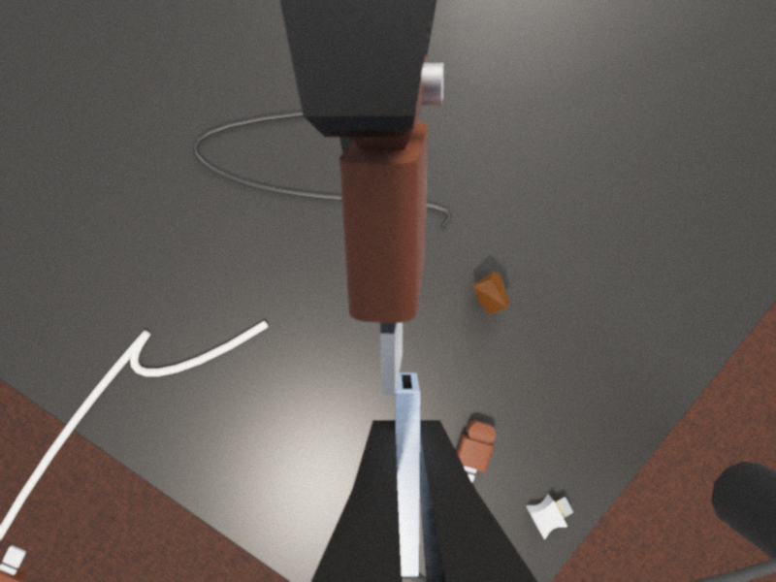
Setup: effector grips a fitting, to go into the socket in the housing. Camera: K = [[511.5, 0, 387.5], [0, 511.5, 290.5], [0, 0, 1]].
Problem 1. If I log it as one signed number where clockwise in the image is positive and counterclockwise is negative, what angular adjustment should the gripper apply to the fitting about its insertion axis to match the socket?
-7.2°
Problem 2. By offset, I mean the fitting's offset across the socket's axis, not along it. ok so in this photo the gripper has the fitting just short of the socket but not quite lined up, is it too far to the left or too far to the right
too far to the left
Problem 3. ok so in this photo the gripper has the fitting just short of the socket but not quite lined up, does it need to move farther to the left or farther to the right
farther to the right
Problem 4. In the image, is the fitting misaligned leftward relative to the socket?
Yes
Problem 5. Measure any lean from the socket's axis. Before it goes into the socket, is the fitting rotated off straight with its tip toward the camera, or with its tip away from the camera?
It's rotated with its tip away from the camera.
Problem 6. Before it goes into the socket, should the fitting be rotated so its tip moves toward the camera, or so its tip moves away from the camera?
It should be rotated so its tip moves toward the camera.
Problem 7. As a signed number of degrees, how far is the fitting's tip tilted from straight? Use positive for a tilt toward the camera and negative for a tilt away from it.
-19.3°
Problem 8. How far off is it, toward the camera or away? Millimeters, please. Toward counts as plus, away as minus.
+48.6 mm
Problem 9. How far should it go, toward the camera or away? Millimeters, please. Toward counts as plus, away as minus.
-48.6 mm
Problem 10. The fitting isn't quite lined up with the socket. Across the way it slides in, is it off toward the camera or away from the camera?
toward
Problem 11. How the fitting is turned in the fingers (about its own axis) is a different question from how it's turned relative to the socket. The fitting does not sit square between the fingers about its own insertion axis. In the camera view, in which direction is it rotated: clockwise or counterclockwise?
Clockwise
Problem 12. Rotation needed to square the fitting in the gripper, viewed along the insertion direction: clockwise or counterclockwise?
Counterclockwise
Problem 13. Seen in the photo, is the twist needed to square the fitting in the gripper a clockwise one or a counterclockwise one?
It's a counterclockwise twist.
